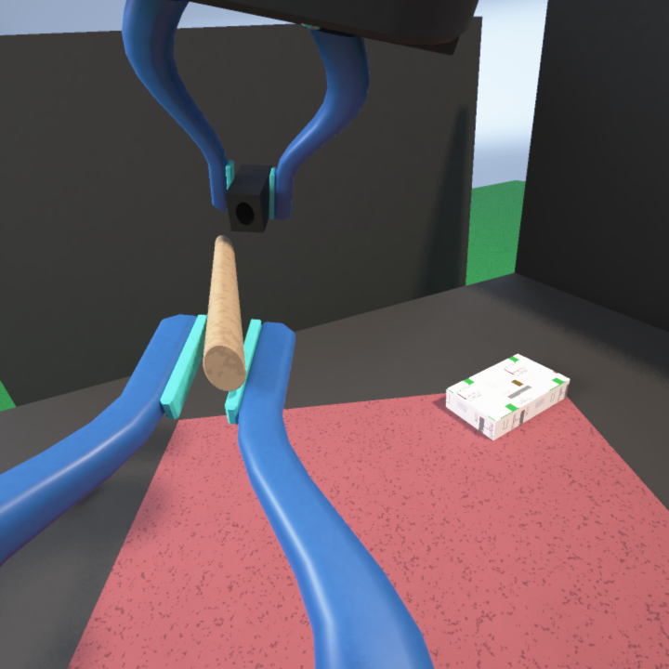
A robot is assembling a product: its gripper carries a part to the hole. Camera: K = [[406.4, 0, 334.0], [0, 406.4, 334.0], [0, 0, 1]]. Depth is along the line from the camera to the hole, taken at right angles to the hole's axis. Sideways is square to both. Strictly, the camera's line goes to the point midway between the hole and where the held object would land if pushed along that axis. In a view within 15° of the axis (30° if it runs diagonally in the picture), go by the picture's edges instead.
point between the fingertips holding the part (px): (231, 325)
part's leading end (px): (224, 247)
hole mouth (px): (245, 214)
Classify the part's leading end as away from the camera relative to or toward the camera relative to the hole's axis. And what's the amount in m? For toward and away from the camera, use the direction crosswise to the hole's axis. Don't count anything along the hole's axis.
away, 0.0018 m
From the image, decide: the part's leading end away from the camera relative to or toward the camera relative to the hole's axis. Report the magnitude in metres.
away, 0.0018 m
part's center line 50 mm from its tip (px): (224, 297)
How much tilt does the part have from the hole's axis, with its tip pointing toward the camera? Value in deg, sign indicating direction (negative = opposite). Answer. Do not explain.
-26
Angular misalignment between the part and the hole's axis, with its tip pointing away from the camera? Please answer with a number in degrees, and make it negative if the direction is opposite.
26
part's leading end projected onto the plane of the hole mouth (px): (239, 215)
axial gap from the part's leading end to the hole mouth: 0.0203 m
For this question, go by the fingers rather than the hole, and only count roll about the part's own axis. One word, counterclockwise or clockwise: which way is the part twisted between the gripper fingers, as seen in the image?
counterclockwise
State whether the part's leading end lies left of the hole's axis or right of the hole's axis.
left
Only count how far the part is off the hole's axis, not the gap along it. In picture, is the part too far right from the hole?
No
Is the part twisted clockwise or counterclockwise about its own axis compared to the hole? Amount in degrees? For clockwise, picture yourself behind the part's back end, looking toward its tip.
counterclockwise, 14°
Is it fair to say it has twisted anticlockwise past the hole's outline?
Yes
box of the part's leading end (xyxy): [215, 235, 233, 258]
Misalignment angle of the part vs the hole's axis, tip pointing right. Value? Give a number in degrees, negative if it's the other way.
-5
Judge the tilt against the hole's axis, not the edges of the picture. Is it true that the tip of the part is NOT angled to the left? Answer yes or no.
no
